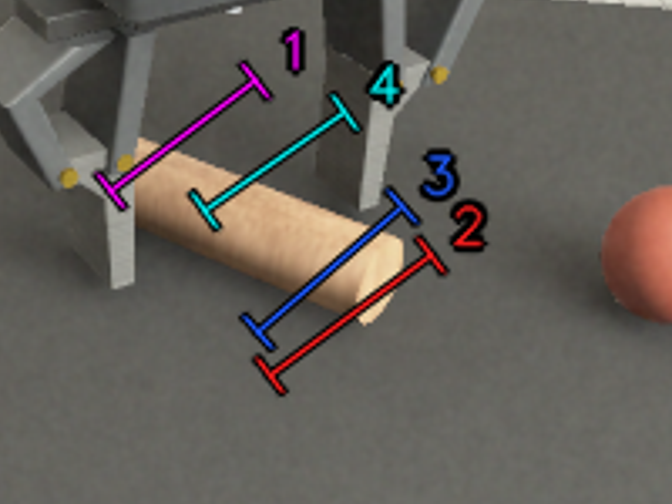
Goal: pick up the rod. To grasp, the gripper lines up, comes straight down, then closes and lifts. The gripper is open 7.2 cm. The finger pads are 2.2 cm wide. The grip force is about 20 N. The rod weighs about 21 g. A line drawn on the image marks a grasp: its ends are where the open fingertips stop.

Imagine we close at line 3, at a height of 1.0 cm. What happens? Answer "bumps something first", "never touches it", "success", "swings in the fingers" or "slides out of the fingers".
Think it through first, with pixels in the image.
Open fingertips: (258, 332) and (402, 206)
Way in: clear.
The fingers overlap it by 1.3 cm from their tips.
Width at the pads: 2.2 cm
Once gripped, the pads press on it head-on.
Weight: about 21 g
Center of mass: (244, 225), 2.8 cm horizontally from the middle of where it's gripped
The pads can hold that.
Answer: success
